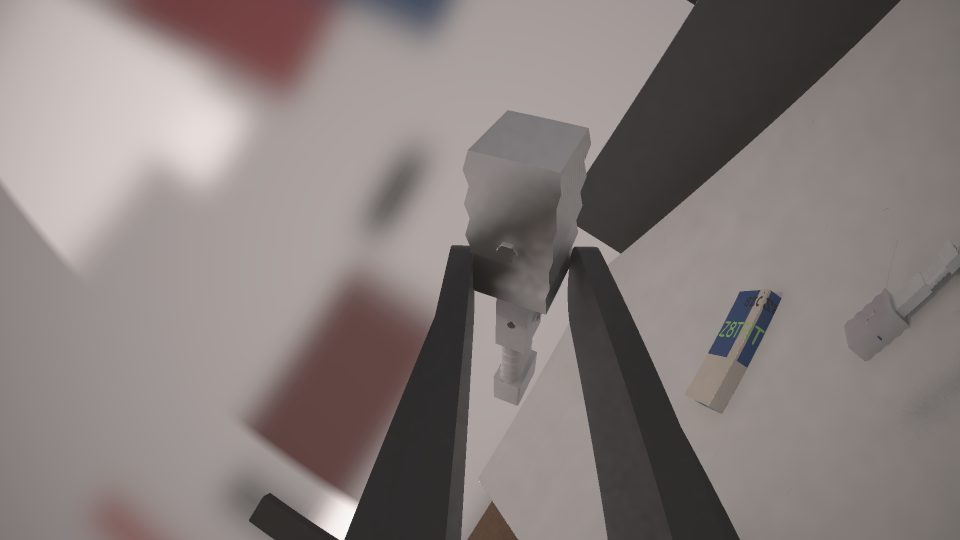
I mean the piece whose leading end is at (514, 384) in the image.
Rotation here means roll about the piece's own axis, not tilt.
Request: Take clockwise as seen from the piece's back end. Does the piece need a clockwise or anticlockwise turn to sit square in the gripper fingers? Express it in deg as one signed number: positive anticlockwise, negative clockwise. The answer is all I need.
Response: +24.2
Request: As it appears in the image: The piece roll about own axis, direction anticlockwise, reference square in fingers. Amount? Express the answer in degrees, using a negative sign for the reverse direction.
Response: -24.2
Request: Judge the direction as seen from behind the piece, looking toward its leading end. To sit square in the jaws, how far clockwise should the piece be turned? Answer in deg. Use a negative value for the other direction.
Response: -24.2
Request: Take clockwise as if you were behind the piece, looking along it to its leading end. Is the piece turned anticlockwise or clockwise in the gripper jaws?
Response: clockwise
